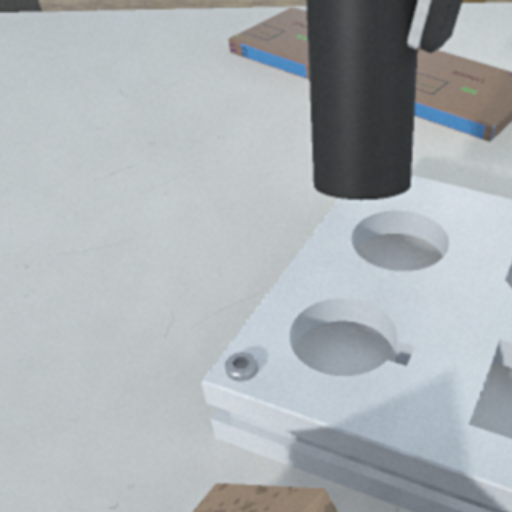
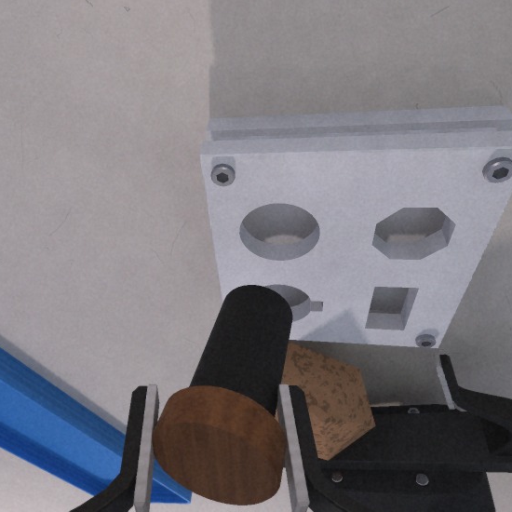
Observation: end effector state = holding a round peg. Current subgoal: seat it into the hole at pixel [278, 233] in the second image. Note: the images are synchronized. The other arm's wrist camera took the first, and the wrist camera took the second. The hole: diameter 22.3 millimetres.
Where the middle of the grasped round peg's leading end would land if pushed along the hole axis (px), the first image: (359, 262)
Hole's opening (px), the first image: (400, 239)
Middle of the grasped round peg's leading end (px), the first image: (362, 184)
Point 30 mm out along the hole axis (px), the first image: (412, 110)
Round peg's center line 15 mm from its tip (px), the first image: (362, 100)
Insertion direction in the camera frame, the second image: [0.15, -0.70, 0.70]
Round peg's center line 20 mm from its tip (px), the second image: (240, 369)
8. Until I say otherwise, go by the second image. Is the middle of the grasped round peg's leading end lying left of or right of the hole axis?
Left
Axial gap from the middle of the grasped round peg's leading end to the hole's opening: 19.4 mm
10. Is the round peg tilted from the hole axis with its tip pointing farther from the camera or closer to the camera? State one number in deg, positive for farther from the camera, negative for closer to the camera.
13.3
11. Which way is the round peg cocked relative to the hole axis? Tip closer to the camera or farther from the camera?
Farther
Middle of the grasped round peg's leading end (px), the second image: (256, 313)
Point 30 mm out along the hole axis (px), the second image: (276, 323)
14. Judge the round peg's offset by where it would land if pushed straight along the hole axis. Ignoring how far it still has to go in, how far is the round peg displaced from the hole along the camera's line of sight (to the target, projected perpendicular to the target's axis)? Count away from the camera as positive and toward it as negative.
+11.6 mm
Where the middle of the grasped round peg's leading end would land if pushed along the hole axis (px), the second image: (260, 260)
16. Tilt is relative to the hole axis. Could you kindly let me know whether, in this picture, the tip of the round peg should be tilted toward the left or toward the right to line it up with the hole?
The tip should be tilted toward the left.
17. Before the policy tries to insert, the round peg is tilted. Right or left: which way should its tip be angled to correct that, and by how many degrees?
Left, 7.8 degrees
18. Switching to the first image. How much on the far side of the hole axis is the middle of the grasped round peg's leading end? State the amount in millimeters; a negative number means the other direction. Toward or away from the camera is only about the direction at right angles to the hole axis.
-9.0
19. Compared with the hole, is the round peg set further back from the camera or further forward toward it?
Further forward
